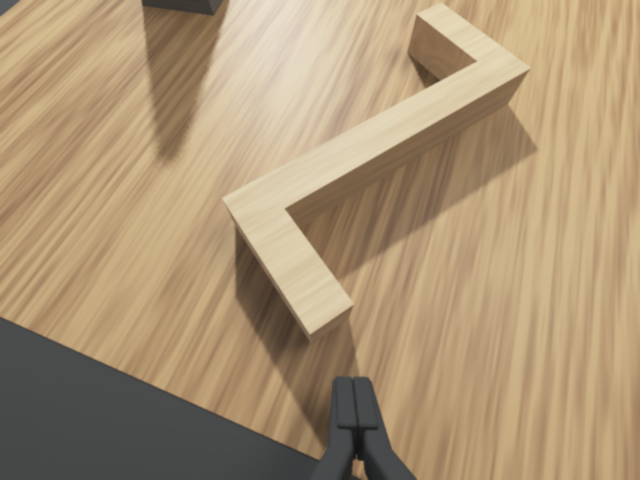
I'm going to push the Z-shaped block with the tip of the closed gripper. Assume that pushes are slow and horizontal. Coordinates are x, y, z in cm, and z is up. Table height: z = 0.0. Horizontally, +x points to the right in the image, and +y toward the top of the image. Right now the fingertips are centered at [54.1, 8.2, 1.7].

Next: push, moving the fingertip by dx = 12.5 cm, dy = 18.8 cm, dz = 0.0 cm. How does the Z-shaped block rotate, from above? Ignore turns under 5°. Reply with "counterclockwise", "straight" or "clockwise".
straight
